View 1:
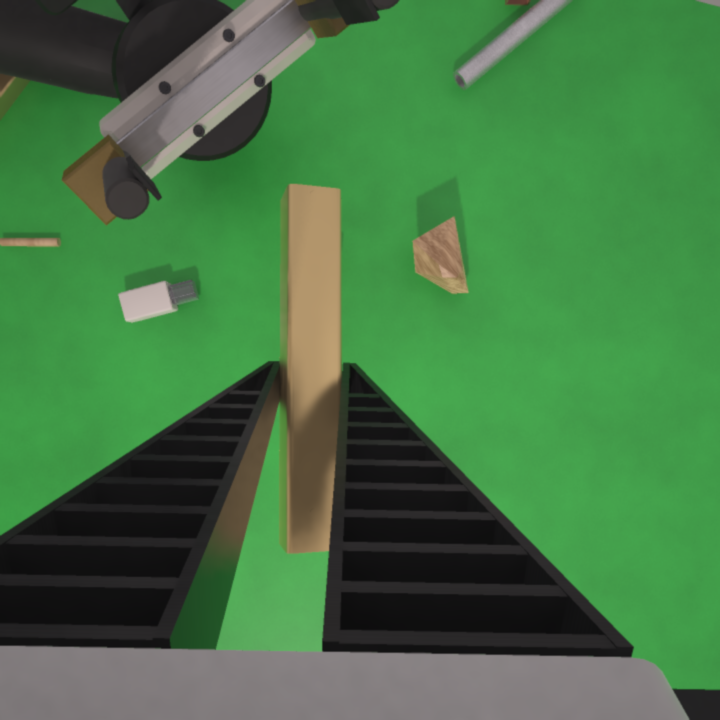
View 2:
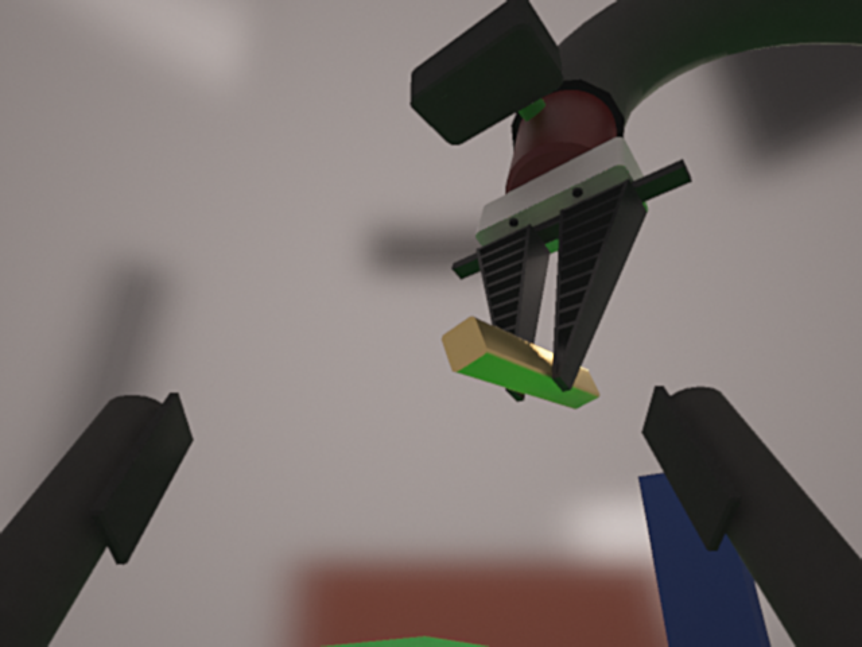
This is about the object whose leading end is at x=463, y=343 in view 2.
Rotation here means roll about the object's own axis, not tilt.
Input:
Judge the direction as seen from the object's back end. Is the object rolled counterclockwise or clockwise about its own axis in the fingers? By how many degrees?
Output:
16° clockwise

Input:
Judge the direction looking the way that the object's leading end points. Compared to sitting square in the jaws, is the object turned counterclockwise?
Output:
no

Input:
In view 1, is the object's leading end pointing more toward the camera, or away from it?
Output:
away

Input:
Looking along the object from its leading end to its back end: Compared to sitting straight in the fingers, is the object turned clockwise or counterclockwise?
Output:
counterclockwise
